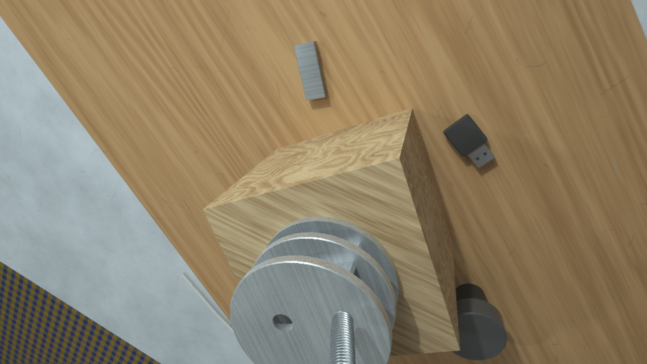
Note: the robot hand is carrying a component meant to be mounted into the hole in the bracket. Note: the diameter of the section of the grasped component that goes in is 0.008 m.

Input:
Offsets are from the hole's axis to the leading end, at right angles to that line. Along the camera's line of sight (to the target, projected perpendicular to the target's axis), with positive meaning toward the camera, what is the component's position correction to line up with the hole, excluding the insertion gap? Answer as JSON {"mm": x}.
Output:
{"mm": -22.0}
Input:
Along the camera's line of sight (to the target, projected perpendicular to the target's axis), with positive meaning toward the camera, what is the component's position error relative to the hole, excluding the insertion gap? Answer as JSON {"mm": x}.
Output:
{"mm": 22.0}
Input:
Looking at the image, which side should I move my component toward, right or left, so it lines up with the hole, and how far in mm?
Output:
Left, 20.5 mm
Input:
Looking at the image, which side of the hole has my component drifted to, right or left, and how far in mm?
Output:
Right, 20.5 mm
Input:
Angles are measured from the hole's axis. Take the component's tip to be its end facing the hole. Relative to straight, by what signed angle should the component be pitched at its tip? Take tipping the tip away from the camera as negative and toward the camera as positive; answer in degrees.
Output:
+18.3°
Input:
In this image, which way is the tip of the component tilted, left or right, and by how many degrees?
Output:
Left, 6.1 degrees
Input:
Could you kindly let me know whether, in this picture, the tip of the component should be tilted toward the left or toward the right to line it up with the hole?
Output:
The tip should be tilted toward the right.
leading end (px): (342, 320)
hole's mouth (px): (282, 323)
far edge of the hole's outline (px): (279, 330)
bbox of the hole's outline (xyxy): [272, 314, 292, 331]
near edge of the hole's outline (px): (285, 315)
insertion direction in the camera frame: [0.25, -0.37, 0.90]
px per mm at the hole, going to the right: 2.5
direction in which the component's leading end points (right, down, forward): [0.04, -0.12, 0.99]
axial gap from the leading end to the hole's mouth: 8.4 mm
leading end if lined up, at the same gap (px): (275, 338)
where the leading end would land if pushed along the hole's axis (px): (347, 305)
